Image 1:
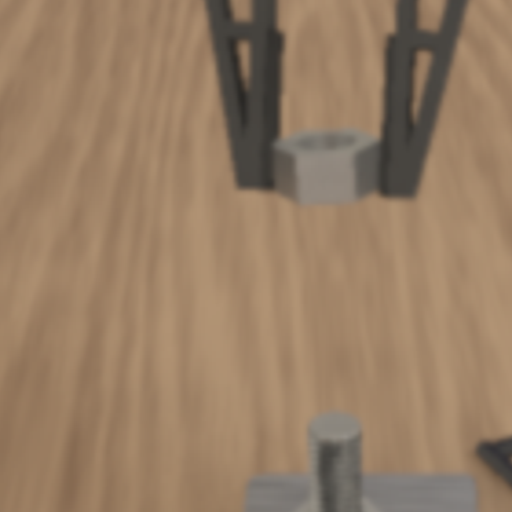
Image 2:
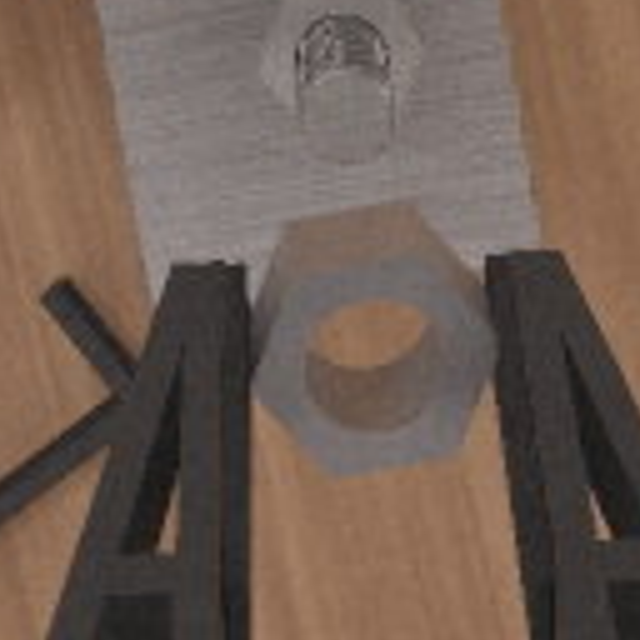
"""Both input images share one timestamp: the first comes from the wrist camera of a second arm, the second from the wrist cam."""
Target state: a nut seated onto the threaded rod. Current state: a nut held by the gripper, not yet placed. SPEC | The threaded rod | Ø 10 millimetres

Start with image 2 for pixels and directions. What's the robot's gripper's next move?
Tilt the nut's tail end 4° left and 7° toward the camera, pivoting on its leading end. Then guide it straight on.
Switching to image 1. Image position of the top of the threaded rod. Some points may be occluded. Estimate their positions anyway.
x=334, y=424
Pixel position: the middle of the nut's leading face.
x=329, y=191
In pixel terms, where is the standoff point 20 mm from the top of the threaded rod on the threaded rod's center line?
x=332, y=326
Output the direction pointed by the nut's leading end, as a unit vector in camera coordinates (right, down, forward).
[0.03, 0.93, 0.38]
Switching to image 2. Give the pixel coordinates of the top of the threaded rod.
x=347, y=118
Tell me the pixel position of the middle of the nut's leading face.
x=363, y=305
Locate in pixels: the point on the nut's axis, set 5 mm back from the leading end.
x=370, y=340
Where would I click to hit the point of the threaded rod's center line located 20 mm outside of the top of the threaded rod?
x=353, y=188
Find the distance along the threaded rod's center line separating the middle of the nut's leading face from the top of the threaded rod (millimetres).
45.8 mm
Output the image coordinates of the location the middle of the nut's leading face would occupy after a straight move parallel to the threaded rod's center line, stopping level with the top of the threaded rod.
x=347, y=116
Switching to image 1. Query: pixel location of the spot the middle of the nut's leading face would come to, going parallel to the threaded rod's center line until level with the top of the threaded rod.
x=334, y=425
